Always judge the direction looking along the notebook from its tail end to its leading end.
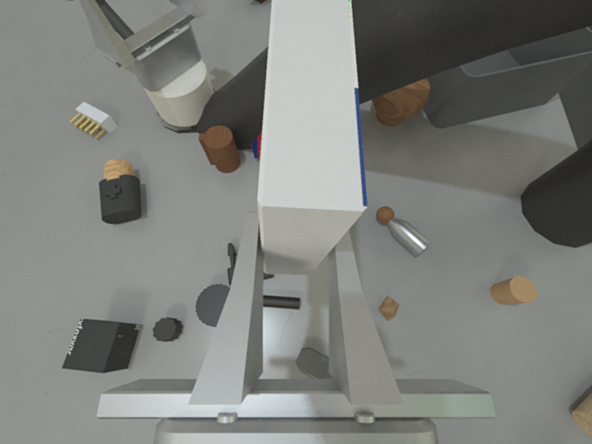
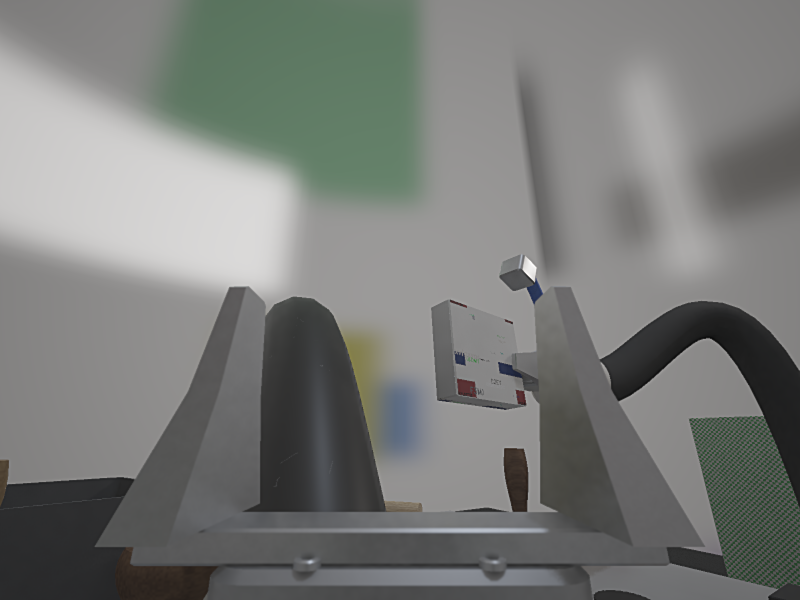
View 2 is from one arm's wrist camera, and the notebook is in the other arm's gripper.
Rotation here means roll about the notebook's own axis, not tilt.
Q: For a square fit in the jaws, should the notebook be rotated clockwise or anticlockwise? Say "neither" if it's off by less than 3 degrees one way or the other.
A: anticlockwise

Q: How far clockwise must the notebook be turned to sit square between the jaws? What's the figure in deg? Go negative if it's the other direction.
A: -5

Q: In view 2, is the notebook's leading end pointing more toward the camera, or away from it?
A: toward
